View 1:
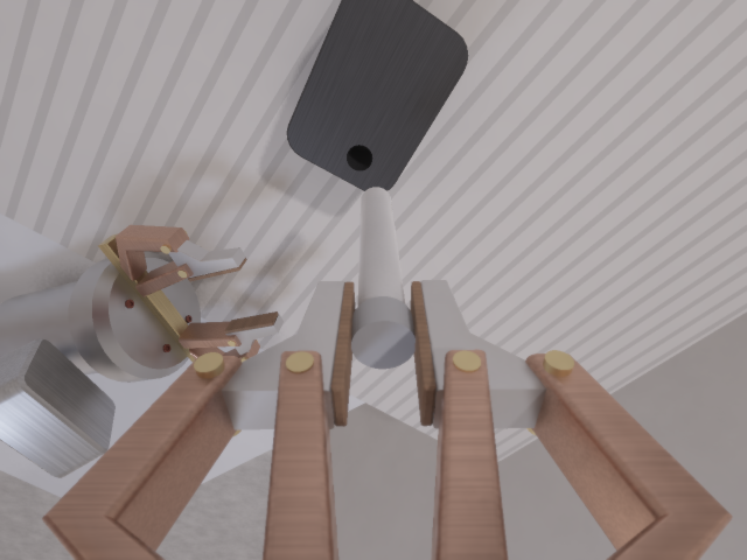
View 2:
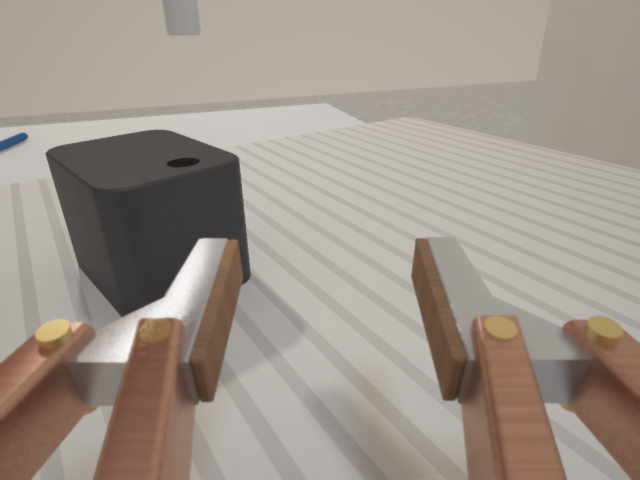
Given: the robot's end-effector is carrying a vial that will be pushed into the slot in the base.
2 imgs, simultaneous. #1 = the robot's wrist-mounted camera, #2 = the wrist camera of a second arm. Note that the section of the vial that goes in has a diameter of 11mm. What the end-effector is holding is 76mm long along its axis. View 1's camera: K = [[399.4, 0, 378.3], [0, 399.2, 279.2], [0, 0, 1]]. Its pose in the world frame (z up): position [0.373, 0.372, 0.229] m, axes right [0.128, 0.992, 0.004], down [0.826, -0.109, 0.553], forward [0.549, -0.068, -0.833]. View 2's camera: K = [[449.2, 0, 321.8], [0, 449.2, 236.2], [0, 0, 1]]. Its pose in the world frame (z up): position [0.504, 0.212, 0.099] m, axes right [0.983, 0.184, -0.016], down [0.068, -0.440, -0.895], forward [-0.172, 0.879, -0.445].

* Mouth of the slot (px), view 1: (359, 158)
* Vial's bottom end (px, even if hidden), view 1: (375, 200)
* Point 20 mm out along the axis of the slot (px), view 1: (357, 173)
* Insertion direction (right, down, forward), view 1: [0.00, -0.55, 0.83]
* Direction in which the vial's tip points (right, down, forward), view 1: [-0.03, -0.55, 0.83]
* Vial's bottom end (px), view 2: (184, 35)
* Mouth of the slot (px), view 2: (183, 162)
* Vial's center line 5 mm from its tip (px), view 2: (182, 18)
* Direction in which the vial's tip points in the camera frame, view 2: [0.01, 0.90, 0.43]
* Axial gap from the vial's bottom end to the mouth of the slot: 41.6 mm
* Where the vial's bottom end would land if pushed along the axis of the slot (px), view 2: (201, 157)
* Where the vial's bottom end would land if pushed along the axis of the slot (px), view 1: (376, 164)

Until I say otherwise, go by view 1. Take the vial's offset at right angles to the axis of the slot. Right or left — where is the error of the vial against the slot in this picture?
Right

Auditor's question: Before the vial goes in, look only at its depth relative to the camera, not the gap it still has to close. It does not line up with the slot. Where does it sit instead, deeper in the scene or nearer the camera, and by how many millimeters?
Deeper in the scene, 2.4 mm

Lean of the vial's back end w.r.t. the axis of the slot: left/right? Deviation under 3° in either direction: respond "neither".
neither

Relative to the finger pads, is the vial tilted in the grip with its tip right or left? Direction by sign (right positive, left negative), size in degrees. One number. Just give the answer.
-2
